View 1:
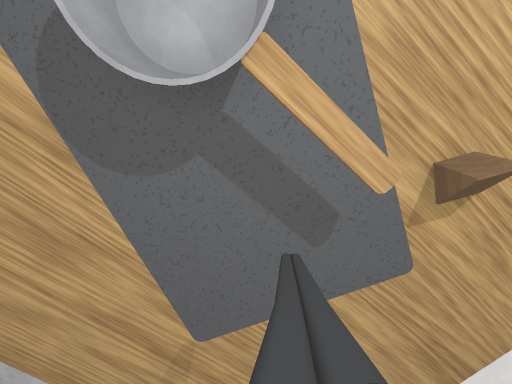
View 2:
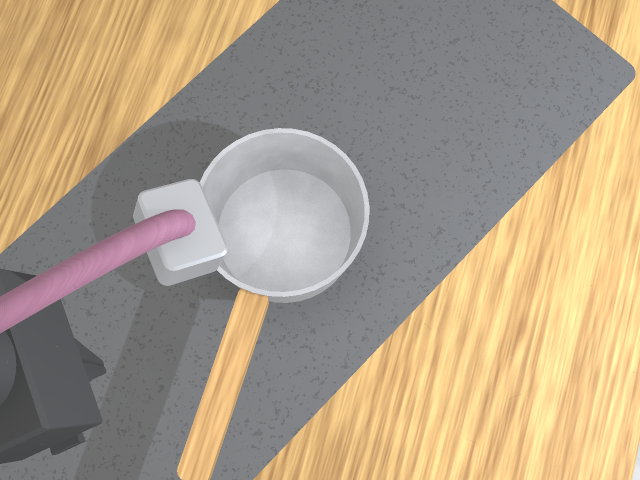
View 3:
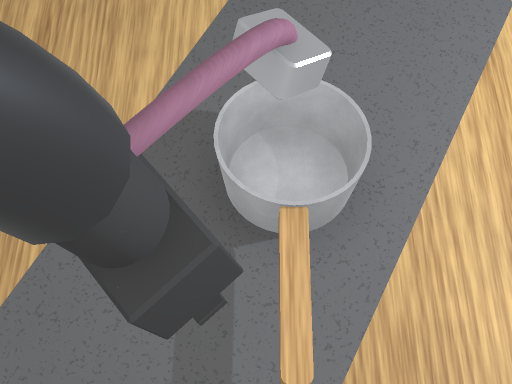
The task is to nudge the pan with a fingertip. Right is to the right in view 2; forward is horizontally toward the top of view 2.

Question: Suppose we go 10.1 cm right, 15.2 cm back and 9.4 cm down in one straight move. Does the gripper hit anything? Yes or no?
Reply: Yes
